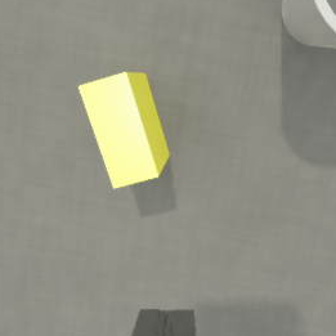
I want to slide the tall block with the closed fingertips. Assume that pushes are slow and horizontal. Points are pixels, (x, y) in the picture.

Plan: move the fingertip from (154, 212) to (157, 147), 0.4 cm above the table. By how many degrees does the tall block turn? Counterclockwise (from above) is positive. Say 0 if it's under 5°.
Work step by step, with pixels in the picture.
In the picture, it goes mostly up.
The center of mass is at (130, 125). Projected to the push's height, it's at (138, 121).
The push's line passes right of the center of mass.
Pushing up, right of the center of mass, turns it counterclockwise.
Answer: 8
